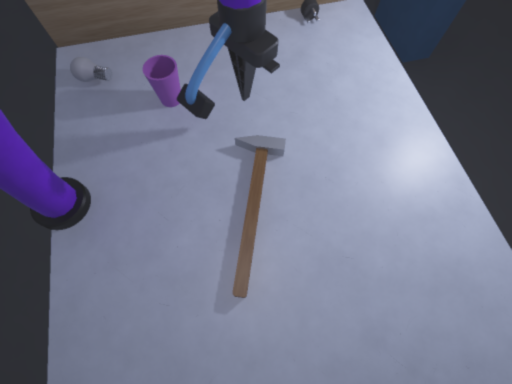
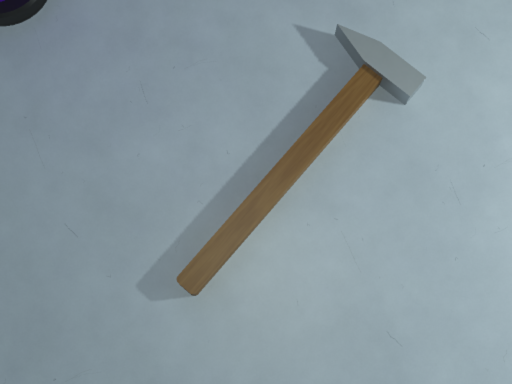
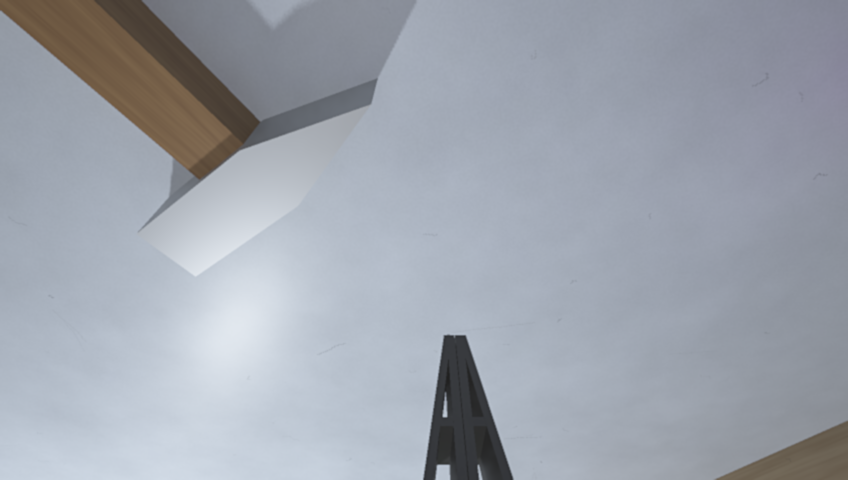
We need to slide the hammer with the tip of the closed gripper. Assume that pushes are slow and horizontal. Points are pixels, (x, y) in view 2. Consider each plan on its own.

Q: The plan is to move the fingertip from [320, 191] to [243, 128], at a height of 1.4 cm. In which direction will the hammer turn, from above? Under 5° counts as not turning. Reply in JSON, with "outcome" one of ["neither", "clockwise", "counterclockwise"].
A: {"outcome": "clockwise"}

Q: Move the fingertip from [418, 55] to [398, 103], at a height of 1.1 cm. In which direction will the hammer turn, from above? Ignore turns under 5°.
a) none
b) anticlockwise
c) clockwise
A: c

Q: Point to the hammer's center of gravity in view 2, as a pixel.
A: [367, 83]

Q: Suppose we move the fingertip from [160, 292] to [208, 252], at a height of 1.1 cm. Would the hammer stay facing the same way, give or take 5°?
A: Yes.

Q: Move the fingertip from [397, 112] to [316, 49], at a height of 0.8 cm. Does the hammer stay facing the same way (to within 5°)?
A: No

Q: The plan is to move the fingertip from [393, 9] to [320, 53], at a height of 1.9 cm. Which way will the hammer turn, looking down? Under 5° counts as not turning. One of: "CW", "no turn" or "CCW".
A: CCW

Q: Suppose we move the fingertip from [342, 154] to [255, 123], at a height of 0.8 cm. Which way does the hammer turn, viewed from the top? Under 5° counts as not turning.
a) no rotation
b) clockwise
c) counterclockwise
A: b

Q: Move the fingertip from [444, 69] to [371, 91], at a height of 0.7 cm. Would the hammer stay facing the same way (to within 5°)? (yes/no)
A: no

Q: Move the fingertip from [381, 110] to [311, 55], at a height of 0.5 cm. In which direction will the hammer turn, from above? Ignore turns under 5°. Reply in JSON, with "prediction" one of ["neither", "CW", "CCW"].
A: {"prediction": "CW"}
